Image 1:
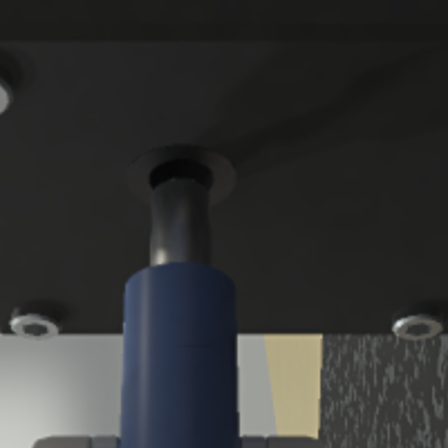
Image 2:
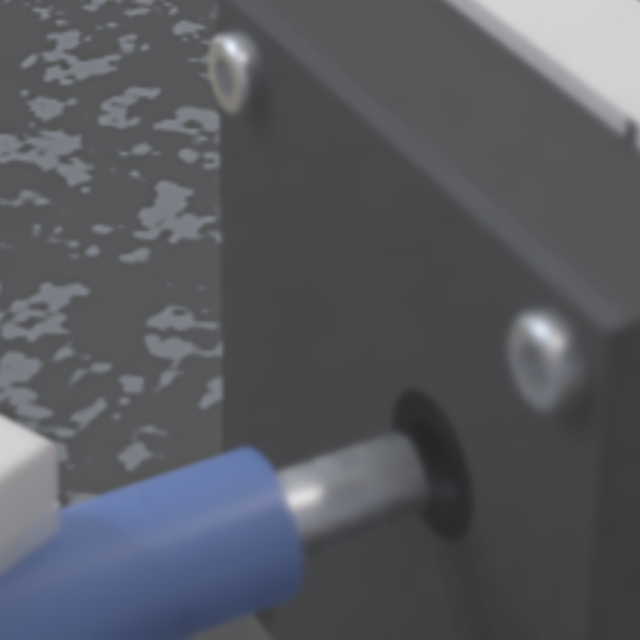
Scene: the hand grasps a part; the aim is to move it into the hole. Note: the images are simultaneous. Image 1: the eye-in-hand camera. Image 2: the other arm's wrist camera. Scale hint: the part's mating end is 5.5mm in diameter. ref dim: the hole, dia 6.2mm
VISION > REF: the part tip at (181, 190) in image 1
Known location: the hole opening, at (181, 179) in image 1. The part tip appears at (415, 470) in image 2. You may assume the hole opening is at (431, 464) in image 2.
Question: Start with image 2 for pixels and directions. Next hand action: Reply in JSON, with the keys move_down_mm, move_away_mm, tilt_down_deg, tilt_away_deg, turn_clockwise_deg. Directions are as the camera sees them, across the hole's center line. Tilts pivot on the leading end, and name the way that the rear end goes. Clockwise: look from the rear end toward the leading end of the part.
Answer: {"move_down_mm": 0.0, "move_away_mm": 0.0, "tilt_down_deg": 0, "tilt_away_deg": 0, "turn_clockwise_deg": 0}
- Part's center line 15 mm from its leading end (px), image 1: (180, 331)
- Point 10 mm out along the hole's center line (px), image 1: (181, 270)
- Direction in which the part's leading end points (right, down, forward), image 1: [0.01, -0.87, 0.49]
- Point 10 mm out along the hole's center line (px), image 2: (296, 513)
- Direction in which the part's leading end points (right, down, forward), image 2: [0.83, -0.19, 0.52]
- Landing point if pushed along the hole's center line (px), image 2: (431, 464)
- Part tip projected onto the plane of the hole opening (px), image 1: (181, 179)
